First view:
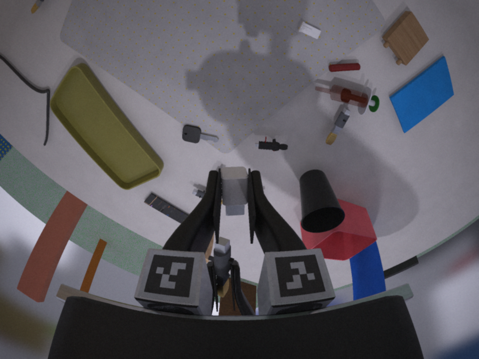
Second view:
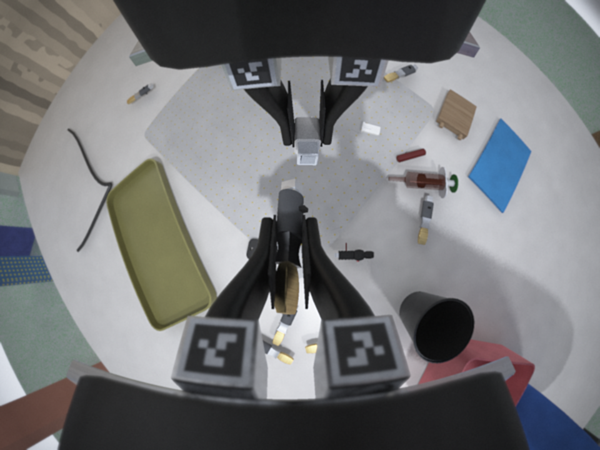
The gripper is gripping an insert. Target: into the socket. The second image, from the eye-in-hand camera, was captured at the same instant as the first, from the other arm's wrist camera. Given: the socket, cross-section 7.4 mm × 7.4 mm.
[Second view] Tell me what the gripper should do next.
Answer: Tilt the insert's rear end 2.5° to the right and 4.3° further from the camera, pivoting on its tip. Roll it 29.2° clockwise, as seen from its rear end. Move the insert 7.5 mm to the right and 7.1 mm further from the camera. Then push it straight in.
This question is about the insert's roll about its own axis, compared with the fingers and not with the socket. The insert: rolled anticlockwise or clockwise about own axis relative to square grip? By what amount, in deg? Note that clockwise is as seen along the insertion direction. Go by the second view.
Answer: Hard to tell from this view: somewhere between 9.0° anticlockwise and 40.0° anticlockwise. I'd look again from closer, or from another side.
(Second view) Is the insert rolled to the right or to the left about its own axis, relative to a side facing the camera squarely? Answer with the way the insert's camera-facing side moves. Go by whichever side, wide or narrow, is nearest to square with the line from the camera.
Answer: left
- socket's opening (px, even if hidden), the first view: [234, 210]
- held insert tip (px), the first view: [222, 241]
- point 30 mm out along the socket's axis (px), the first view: [235, 246]
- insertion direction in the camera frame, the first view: [0.00, -0.88, -0.48]
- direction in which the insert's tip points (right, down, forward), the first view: [0.04, -0.91, -0.41]
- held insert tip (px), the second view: [292, 183]
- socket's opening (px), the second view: [307, 160]
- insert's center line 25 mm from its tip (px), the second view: [289, 236]
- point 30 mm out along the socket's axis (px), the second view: [309, 215]
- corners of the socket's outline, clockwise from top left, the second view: [300, 155], [315, 155], [314, 164], [300, 163]
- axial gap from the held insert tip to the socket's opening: 17.4 mm
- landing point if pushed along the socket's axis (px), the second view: [292, 151]
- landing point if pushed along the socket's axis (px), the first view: [220, 218]
